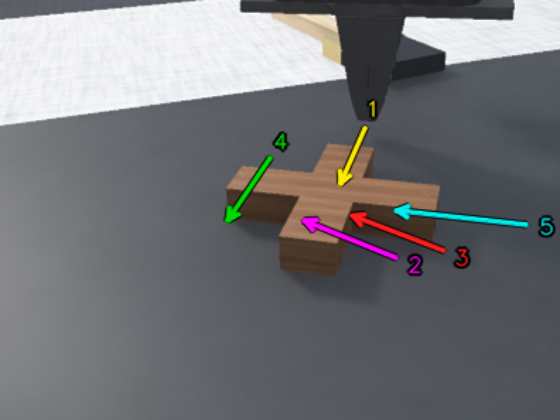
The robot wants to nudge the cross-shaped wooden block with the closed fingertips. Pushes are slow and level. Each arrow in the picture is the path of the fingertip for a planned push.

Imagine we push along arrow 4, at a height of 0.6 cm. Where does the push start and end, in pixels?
From (270, 158) to (227, 220)

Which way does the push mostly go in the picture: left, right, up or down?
down

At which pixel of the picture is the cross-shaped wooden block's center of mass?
(331, 202)

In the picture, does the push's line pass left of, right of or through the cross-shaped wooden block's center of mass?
Left of it

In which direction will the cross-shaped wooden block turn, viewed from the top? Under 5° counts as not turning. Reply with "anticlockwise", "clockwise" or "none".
anticlockwise
